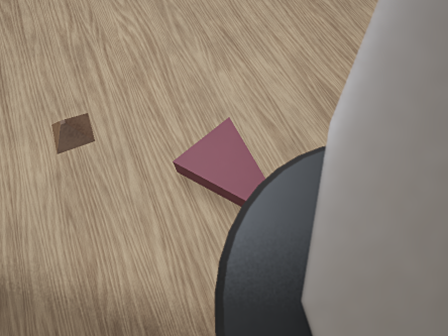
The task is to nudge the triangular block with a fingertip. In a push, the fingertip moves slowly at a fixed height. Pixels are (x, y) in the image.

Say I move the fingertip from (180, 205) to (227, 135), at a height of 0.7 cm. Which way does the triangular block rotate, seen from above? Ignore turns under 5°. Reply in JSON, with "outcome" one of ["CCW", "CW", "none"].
{"outcome": "CW"}
